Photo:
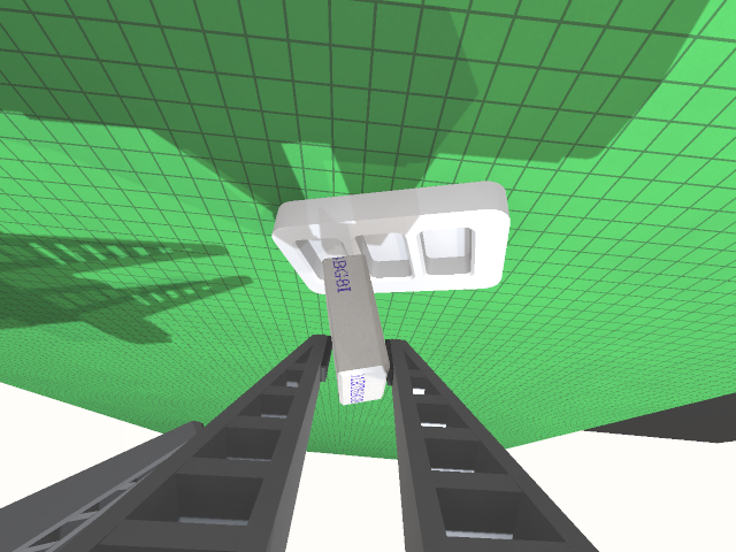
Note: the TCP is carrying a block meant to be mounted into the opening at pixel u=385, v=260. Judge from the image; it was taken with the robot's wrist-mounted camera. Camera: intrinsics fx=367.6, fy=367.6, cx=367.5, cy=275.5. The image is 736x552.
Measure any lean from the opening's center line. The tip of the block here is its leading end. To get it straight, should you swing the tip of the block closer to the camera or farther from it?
closer
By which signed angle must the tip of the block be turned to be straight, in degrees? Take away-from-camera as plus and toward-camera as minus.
-5°
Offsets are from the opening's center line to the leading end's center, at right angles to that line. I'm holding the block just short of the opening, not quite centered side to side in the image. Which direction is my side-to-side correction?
Rightward.
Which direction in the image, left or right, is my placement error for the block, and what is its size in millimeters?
Left, 13 mm
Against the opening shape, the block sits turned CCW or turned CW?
CW
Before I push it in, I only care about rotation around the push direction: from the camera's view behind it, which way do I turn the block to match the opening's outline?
Counterclockwise
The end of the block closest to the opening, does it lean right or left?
It leans left.
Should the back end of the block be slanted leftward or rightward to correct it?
It should be slanted leftward.
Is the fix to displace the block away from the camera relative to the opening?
Yes
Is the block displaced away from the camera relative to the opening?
No
